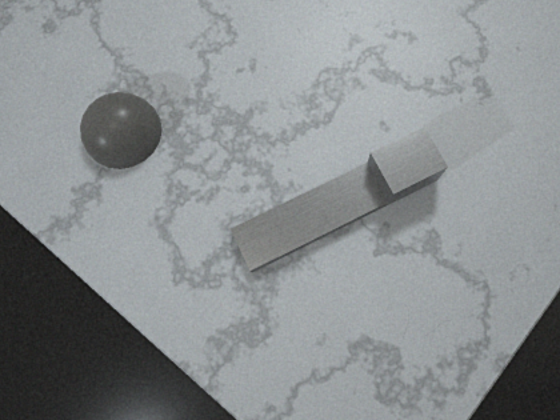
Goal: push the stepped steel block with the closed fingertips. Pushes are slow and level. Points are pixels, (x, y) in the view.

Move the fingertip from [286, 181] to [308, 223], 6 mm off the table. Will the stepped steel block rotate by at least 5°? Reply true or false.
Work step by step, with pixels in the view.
In the view, it goes mostly down.
The center of mass is at [361, 190].
The push's line passes left of the center of mass.
Pushing down, left of the center of mass, turns it counterclockwise.
Answer: true
